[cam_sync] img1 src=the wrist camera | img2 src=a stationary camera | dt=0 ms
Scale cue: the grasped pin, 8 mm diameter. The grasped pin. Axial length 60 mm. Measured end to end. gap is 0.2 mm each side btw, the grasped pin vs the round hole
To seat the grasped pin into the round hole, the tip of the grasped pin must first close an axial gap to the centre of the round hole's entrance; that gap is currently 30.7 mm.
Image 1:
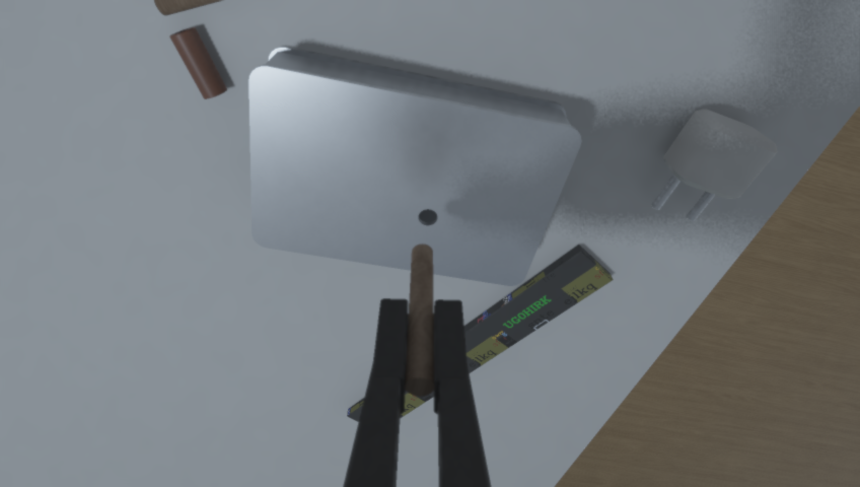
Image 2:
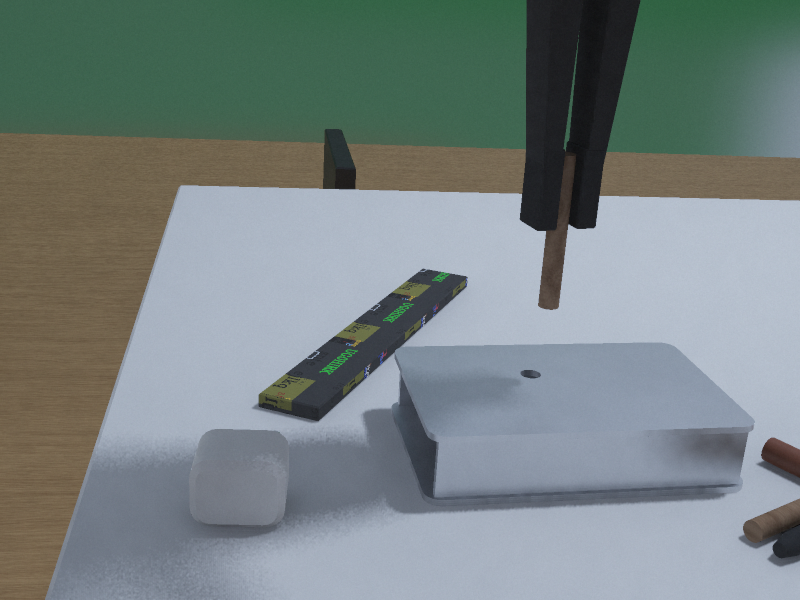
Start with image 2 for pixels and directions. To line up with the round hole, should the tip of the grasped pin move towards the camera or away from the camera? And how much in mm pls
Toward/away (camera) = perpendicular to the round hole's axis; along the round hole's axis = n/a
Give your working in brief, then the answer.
Image 2: tip at (548, 306), round hole at (530, 374)
Image 1: tip at (422, 252), round hole at (427, 217)
Let g be the gap along the axis, d the offset away from image 2's camera, and s the offset to the right in image 2
s ≈ 4.0 mm
In image 2 it looks 27.0 mm out along the axis: 0.92 g + 0.4 d = 27.0
In image 1 it looks -2.0 mm across the axis (right is positive): -0.51 d - 0.86 s = -2.0
Solving: g = 30.6 mm, d = -2.8 mm
Answer: 2.8 mm away
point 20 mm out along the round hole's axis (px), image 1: (427, 245)
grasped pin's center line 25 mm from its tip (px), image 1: (421, 298)
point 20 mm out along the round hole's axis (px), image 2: (535, 327)
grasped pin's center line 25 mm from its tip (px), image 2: (555, 244)
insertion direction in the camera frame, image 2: [-0.06, 0.94, 0.35]
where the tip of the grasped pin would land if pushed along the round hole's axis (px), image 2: (540, 378)
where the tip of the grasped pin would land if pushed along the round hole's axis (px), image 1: (423, 208)
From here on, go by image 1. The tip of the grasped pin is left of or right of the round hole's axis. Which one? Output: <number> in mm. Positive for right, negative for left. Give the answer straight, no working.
-2.0
